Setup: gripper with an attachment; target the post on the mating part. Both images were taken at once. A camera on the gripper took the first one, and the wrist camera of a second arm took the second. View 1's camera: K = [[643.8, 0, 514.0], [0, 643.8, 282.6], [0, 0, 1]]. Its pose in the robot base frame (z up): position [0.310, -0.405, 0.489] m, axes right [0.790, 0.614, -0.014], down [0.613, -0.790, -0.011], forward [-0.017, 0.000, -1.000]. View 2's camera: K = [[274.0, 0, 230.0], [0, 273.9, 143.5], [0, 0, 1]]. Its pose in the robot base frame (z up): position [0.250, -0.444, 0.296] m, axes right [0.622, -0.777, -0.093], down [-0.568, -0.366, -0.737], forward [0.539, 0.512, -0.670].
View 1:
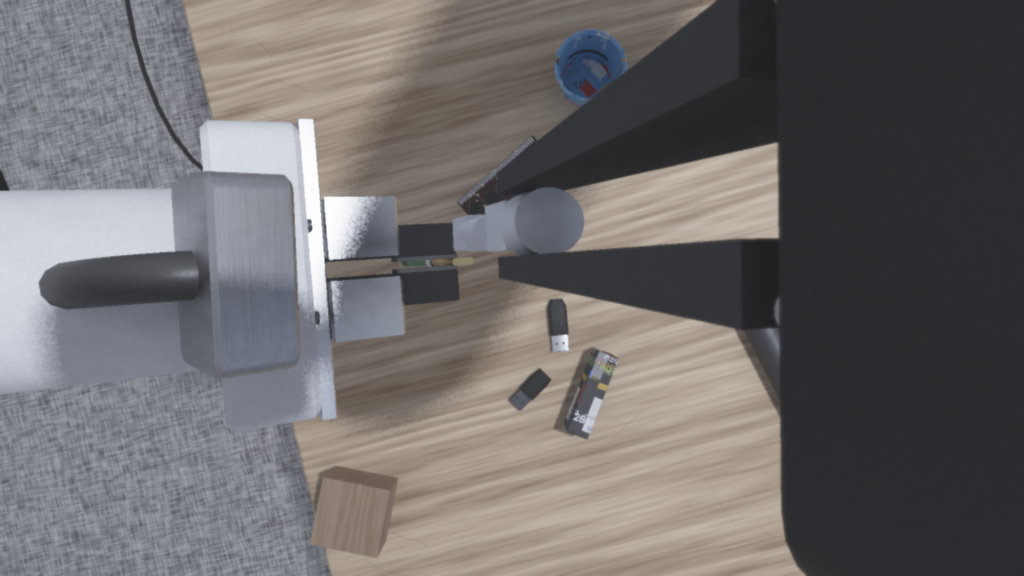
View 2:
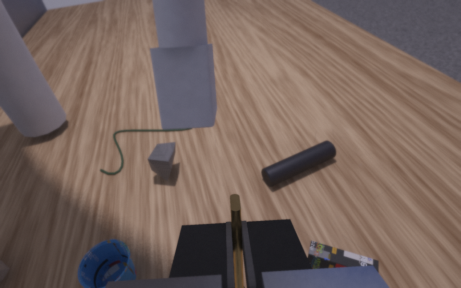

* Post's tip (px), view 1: (463, 261)
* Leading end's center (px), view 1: (476, 234)
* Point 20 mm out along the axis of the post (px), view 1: (477, 261)
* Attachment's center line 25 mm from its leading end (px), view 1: (499, 230)
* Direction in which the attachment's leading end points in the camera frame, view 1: [-0.35, -0.02, 0.94]
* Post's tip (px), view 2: (235, 202)
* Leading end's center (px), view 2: (192, 118)
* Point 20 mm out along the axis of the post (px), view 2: (232, 137)
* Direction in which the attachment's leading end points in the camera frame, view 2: [0.05, 0.93, 0.36]
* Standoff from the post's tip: 26.3 mm
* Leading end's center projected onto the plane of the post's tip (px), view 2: (201, 207)
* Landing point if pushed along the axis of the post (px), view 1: (457, 237)

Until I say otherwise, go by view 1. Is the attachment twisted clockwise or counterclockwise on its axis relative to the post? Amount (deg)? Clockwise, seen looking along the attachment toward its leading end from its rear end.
2° clockwise

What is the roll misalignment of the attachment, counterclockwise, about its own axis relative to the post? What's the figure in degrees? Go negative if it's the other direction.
-2

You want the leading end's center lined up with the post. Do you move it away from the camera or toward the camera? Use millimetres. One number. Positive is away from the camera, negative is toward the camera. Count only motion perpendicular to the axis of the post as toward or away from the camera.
1.6

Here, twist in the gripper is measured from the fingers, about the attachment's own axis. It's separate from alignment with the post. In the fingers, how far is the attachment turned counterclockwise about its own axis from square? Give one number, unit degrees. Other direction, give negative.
1

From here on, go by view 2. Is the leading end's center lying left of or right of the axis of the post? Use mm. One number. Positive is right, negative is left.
-9.8

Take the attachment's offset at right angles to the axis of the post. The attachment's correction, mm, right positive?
9.8 mm
